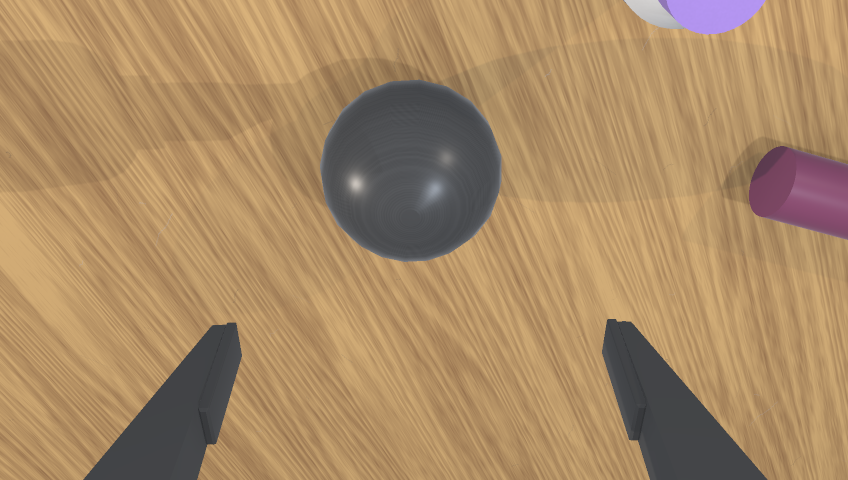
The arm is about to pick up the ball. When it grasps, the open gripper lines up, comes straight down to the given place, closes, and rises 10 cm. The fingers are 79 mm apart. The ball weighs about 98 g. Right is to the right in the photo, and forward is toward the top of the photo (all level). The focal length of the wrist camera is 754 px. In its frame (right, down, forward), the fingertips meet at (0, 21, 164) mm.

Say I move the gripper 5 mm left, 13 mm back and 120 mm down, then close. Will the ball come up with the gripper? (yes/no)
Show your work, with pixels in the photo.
Open fingertips: (296, 150) and (516, 148)
Their height above the table: 42 mm
Way in: clear.
The fingers overlap it by 25 mm from their tips.
Width at the pads: 62 mm
Once gripped, the pads press on it about 20° from head-on.
Weight: about 98 g
Center of mass: (411, 171), 13 mm horizontally from the middle of where it's gripped
The pads can hold that.
Answer: yes

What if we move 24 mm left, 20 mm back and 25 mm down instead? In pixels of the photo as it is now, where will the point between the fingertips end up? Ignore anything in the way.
(329, 335)

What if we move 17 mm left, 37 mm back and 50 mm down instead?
(364, 324)
